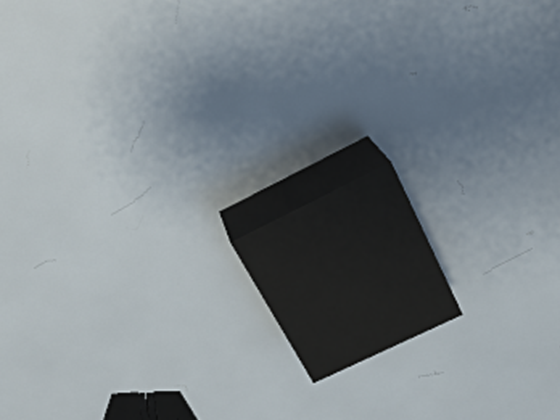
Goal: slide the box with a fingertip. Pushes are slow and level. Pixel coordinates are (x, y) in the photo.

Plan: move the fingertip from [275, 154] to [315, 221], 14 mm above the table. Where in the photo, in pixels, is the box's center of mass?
[339, 262]

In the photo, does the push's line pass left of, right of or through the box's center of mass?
Through it

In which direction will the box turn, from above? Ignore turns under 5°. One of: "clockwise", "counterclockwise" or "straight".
straight
